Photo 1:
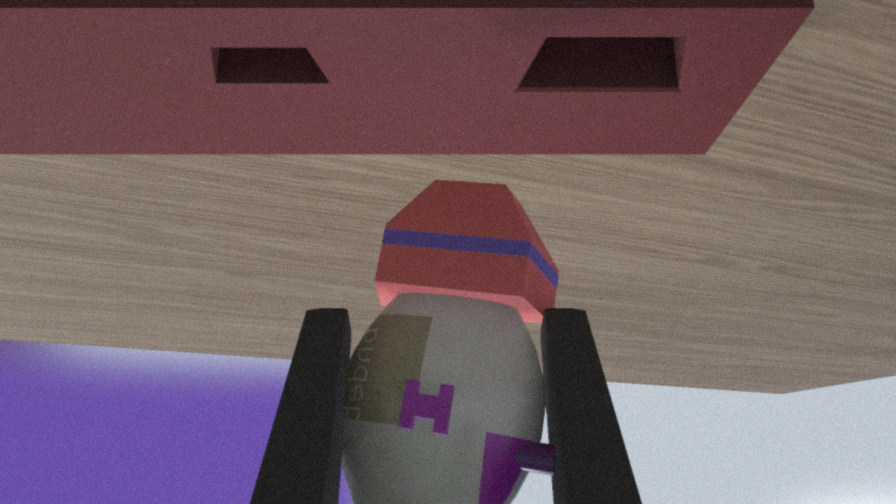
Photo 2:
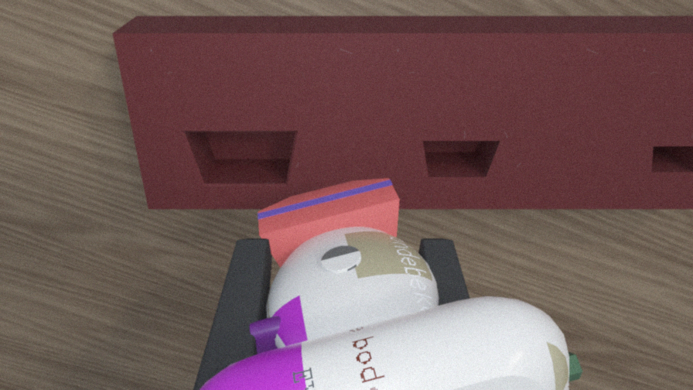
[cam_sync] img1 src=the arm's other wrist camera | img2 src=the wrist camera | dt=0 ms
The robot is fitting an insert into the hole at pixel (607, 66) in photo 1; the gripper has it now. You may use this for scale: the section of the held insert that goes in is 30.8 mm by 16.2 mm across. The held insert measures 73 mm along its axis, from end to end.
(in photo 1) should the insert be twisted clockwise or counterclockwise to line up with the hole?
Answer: clockwise
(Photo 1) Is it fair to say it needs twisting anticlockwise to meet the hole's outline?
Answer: No
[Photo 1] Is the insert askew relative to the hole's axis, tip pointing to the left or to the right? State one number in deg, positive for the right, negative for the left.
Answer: 9
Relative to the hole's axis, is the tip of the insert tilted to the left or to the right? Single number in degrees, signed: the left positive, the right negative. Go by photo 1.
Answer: -9
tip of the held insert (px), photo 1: [474, 191]
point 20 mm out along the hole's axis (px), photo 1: [615, 165]
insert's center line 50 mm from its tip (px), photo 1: [425, 490]
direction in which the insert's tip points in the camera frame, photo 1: [0.16, -0.94, 0.30]
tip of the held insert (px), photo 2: [325, 202]
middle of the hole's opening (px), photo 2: [242, 159]
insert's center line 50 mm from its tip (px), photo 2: [362, 342]
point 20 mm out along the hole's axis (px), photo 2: [230, 193]
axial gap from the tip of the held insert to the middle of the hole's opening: 24.9 mm
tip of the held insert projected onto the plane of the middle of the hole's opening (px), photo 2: [327, 158]
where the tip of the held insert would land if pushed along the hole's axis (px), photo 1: [472, 67]
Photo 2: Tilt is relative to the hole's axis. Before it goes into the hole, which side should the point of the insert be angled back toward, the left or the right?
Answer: It should be angled back toward the right.
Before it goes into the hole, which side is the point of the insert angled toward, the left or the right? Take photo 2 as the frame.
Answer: It's angled toward the left.
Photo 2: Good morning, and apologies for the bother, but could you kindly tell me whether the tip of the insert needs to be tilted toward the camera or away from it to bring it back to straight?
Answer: Toward
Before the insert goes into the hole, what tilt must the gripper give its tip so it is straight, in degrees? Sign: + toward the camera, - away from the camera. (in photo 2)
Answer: +3°
